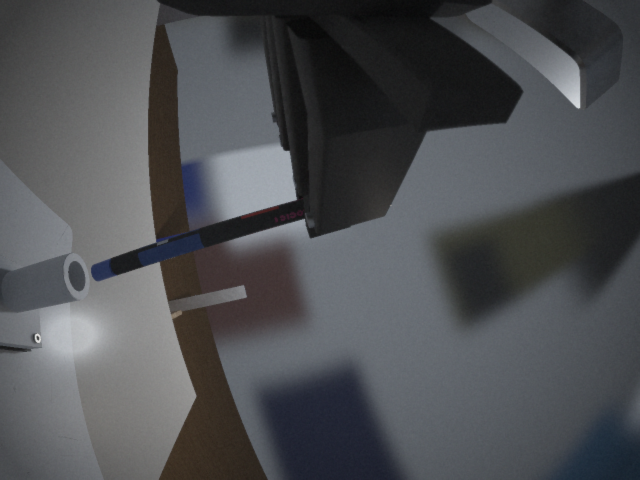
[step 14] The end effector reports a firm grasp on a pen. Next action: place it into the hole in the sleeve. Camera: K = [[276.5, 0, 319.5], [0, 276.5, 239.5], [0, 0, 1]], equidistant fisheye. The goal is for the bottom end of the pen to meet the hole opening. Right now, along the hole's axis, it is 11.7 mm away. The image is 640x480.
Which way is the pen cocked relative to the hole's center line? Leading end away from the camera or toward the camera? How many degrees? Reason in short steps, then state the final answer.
Leading end at (95, 273)
50 mm back along its center line: (175, 246)
If it were straight, that would be at (180, 253)
The difference has a component of 2.9 px toward the camera
At about 0.55 px/mm, that's 2.9 / 0.55 = 5.3 mm
Its back end leans asin(5.3 / 50) = 6° that way, so its leading end points away from the camera
So: away, 6 deg

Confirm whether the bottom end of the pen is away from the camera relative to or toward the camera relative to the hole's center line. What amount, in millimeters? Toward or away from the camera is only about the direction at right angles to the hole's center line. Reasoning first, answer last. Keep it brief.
Leading end at (95, 273), hole at (77, 276)
Gap along the axis ≈ 11.7 mm
Pushed straight in, it lands at (78, 277)
Its miss has a component of 1.5 px away from the camera
Scale that way ≈ 1.02 px/mm
Offset = 1.5 / 1.02 = 1.5 mm
So: away, 1.5 mm

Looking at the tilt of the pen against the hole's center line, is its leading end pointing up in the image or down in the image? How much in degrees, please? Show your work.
Leading end at (95, 273)
50 mm back along its center line: (175, 246)
If it were straight, that would be at (180, 253)
The difference has a component of 7.7 px up in the image
At about 2.18 px/mm, that's 7.7 / 2.18 = 3.5 mm
Its back end leans asin(3.5 / 50) = 4° that way, so its leading end points down in the image
So: down, 4 deg
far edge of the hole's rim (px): (84, 274)
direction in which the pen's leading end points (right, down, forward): [-0.95, 0.28, -0.13]
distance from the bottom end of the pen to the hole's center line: 1.7 mm
